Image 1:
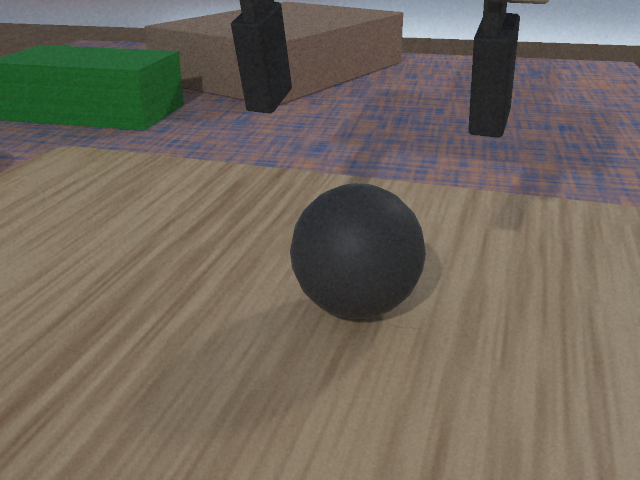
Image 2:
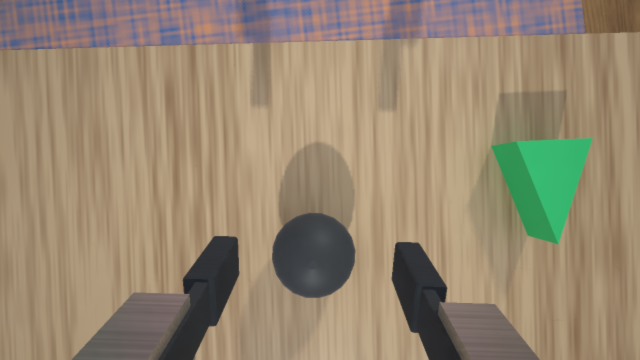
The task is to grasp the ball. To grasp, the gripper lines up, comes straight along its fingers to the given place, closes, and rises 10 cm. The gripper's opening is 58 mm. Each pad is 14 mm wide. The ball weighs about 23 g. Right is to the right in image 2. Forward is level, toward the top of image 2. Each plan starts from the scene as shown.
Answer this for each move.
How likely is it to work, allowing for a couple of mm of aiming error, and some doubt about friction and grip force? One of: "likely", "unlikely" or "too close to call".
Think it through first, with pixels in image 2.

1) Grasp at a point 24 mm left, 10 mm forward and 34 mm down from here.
Open fingertips: (205, 218) and (326, 222)
Their height above the table: 30 mm
Way in: a finger hits the ball at (328, 248).
Answer: unlikely

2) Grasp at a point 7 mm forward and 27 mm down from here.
Open fingertips: (253, 226) and (380, 230)
Their height above the table: 37 mm
Way in: clear.
The fingers overlap it by 6 mm from their tips.
They meet a corner or a slope.
That's too steep for friction to hold.
Answer: unlikely

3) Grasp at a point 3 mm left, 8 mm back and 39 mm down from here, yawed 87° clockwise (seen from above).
Open fingertips: (309, 196) and (311, 313)
Their height above the table: 25 mm
Way in: clear.
The fingers overlap it by 16 mm from their tips.
Width at the pads: 40 mm
Once gripped, the pads press on it about 10° from head-on.
Weight: about 23 g
Center of mass: (313, 254)
The pads can hold that.
Answer: likely

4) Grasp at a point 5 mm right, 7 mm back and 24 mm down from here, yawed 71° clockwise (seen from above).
Open fingertips: (307, 199) and (346, 322)
Their height above the table: 40 mm
Way in: clear.
The fingers overlap it by 4 mm from their tips.
They meet a corner or a slope.
That's too steep for friction to hold.
Answer: unlikely

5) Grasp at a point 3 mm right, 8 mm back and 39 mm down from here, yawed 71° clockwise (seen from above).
Open fingertips: (304, 198) and (339, 309)
Their height above the table: 25 mm
Way in: clear.
The fingers overlap it by 18 mm from their tips.
Width at the pads: 40 mm
Once gripped, the pads press on it about 10° from head-on.
Weight: about 23 g
Center of mass: (313, 254)
The pads can hold that.
Answer: likely

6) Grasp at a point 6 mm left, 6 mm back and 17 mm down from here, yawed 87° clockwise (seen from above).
Open fingertips: (301, 196) and (303, 331)
Their height above the table: 47 mm
Way in: clear.
Between the pads: nothing. They close 5 mm short of it.
Answer: unlikely

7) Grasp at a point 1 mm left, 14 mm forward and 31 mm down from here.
Open fingertips: (253, 211) and (375, 215)
Their height above the table: 33 mm
Way in: clear.
The fingers overlap it by 6 mm from their tips.
They meet a corner or a slope.
That's too steep for friction to hold.
Answer: unlikely

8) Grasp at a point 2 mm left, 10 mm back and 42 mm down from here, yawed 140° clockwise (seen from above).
Open fingertips: (267, 293) and (358, 222)
Their height above the table: 22 mm
Way in: clear.
The fingers overlap it by 20 mm from their tips.
Width at the pads: 41 mm
Once gripped, the pads press on it about 10° from head-on.
Weight: about 23 g
Center of mass: (313, 254)
The pads can hold that.
Answer: likely
